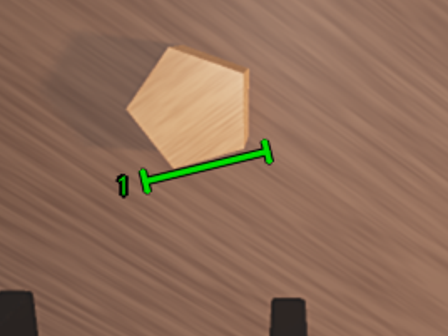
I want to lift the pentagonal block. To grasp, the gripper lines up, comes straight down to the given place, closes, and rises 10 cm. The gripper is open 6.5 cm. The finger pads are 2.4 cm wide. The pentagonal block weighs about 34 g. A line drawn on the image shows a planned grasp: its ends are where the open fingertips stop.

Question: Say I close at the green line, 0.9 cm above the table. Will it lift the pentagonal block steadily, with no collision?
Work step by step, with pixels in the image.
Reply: Open fingertips: (145, 181) and (267, 151)
Way in: clear.
The fingers overlap it by 1.9 cm from their tips.
Width at the pads: 3.5 cm
Once gripped, the pads press on it about 20° from head-on.
Weight: about 34 g
Center of mass: (197, 105), 2.3 cm horizontally from the middle of where it's gripped
The pads can hold that.
Answer: Yes
